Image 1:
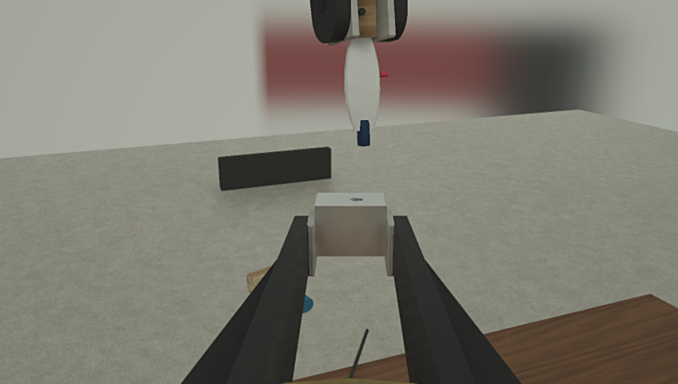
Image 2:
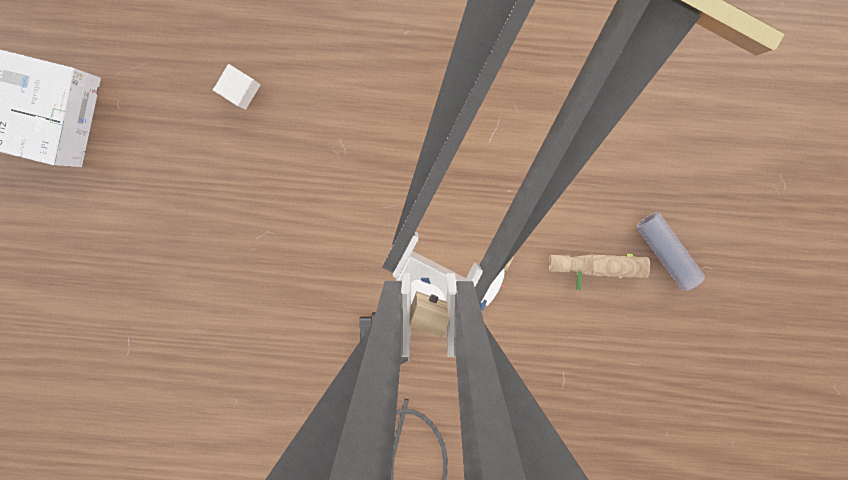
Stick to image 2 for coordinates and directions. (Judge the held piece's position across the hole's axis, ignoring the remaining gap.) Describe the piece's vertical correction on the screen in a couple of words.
Move it down
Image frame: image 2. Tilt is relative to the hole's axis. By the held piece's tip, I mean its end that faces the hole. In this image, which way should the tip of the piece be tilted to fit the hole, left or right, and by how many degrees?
Right, 1.8 degrees
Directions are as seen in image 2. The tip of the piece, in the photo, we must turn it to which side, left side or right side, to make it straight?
right
